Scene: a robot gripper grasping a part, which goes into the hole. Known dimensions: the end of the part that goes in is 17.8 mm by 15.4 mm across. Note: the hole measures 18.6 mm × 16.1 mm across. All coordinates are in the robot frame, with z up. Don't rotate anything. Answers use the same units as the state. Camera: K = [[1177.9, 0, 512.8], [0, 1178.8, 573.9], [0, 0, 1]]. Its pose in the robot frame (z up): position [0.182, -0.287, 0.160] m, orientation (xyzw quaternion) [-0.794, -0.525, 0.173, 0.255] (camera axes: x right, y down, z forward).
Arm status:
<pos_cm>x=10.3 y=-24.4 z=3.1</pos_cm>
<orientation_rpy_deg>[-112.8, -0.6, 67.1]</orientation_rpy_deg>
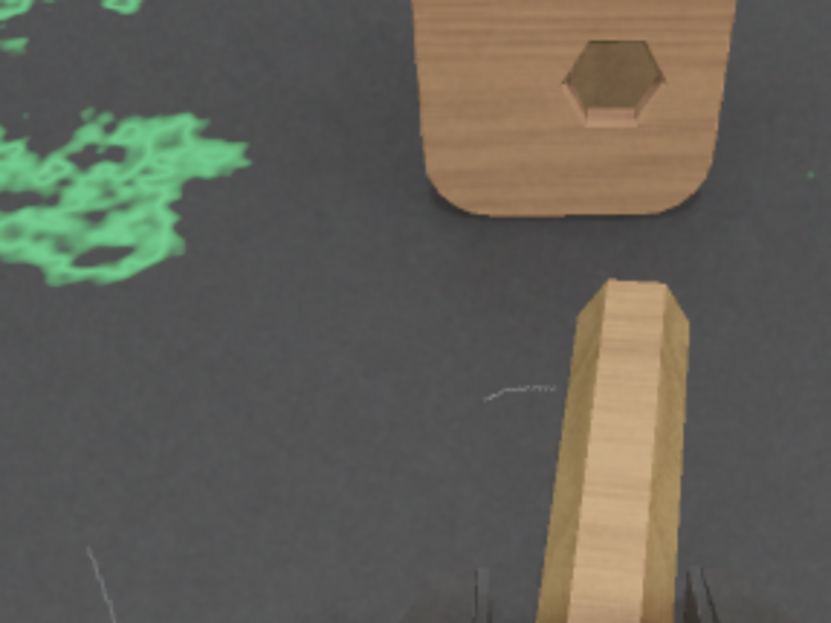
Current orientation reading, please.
[-112.8, -0.6, 67.1]
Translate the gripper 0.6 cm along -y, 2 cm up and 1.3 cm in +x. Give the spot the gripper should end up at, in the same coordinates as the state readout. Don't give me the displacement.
x=11.6 y=-25.0 z=5.1
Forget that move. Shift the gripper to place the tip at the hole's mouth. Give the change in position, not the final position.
x=-5.9 y=2.5 z=0.1
